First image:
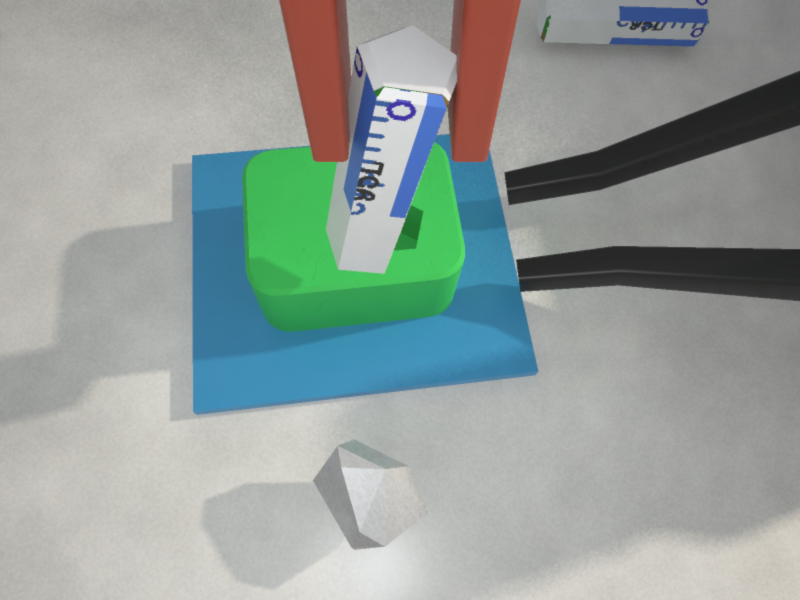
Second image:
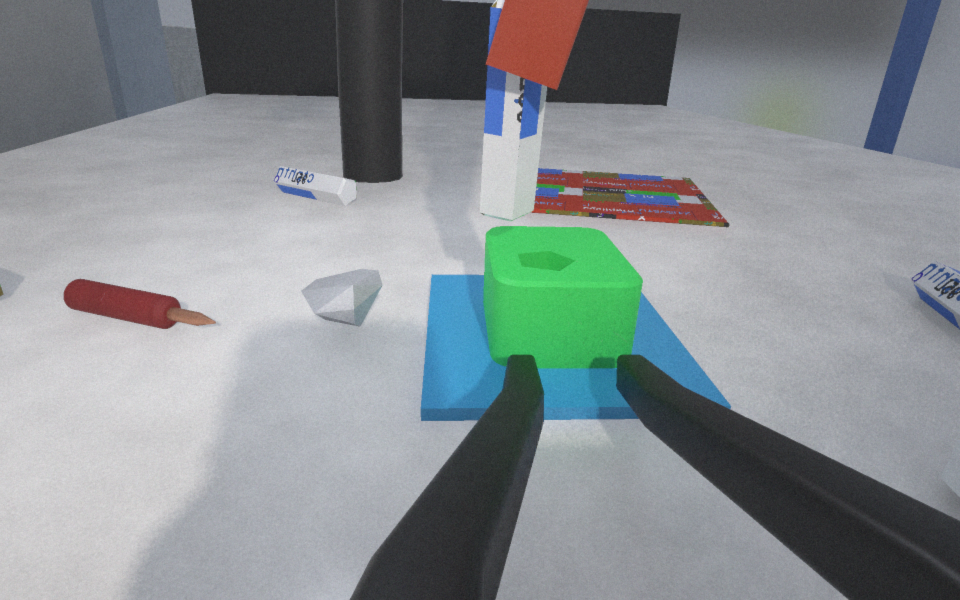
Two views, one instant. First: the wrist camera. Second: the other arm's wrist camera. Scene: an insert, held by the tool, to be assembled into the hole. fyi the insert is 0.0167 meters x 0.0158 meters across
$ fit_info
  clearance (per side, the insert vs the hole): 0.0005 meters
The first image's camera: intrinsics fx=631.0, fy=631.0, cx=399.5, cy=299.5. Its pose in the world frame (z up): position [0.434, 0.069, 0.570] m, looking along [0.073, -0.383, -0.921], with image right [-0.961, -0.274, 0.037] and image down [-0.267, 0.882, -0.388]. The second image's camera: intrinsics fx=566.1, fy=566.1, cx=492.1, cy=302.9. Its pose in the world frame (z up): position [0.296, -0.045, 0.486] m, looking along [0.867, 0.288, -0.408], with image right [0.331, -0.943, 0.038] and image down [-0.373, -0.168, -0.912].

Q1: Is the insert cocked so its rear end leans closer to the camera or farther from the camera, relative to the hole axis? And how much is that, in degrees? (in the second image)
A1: Closer, 9 degrees
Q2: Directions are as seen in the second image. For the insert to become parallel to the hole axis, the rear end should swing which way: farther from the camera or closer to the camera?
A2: Farther
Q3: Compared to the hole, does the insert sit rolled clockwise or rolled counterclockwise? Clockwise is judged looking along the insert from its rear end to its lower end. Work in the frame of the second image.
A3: Clockwise
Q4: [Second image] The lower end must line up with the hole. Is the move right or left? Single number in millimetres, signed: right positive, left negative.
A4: 13.1
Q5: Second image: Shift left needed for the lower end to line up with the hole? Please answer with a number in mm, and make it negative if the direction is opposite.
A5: -13.1
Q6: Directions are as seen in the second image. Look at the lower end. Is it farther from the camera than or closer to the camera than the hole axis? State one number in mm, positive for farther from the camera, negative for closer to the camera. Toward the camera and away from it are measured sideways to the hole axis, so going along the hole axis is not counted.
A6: 6.6
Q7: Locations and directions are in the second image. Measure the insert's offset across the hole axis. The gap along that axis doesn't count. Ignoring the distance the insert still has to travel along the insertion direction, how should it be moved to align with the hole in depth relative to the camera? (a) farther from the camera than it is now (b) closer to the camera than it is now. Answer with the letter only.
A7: b
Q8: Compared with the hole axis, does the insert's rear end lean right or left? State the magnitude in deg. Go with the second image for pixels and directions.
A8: Right, 2 degrees
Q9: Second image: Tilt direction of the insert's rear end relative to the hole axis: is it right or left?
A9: Right
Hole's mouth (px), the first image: x=390, y=224
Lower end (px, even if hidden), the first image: x=361, y=246
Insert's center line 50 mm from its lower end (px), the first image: x=404, y=90
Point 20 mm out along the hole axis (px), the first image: x=392, y=179
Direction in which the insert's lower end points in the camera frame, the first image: [-0.19, 0.41, 0.89]
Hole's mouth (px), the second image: x=544, y=260
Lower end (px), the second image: x=504, y=211
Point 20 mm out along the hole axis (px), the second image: x=550, y=194
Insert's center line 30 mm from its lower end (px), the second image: x=512, y=109
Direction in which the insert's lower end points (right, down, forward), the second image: [-0.06, 0.84, 0.54]
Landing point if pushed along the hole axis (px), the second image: x=502, y=250
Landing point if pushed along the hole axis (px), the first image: x=362, y=270
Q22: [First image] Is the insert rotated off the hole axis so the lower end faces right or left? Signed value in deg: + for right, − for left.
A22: -9
